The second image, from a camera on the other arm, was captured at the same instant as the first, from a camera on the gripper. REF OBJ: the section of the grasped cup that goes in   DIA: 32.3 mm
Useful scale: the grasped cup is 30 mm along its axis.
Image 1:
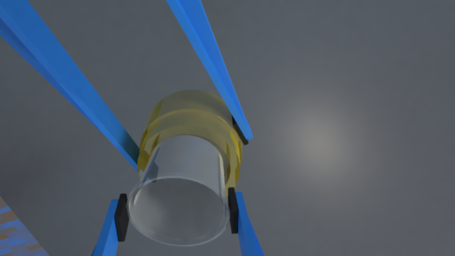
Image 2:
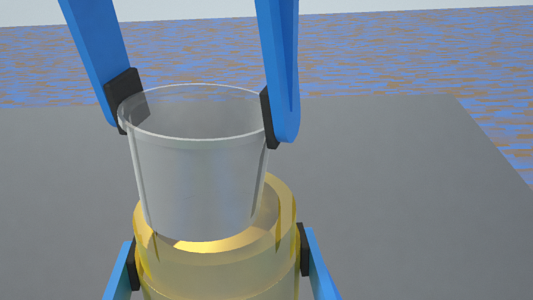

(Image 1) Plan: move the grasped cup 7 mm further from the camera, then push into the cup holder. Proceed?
Not yet. Swing the grasped cup's tail end 6° nearer to the camera, pivoting on its leading end. Then make that move, and slide it straight in.

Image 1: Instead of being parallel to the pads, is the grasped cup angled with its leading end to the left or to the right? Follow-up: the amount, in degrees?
Right, 7°
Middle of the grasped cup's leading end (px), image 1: (187, 163)
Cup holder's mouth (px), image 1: (189, 169)
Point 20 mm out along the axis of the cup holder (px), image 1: (185, 197)
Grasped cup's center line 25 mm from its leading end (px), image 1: (180, 205)
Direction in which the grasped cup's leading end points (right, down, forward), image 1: [0.02, -0.59, 0.81]
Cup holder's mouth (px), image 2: (215, 206)
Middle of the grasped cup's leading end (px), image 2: (202, 206)
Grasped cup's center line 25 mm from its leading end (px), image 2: (201, 124)
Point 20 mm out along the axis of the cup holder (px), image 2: (210, 149)
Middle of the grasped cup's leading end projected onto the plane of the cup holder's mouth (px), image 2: (203, 221)
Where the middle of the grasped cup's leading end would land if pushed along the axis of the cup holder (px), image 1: (188, 156)

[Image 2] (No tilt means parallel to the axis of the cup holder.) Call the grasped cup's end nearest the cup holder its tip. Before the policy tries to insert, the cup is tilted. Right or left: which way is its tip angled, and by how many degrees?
Left, 5 degrees
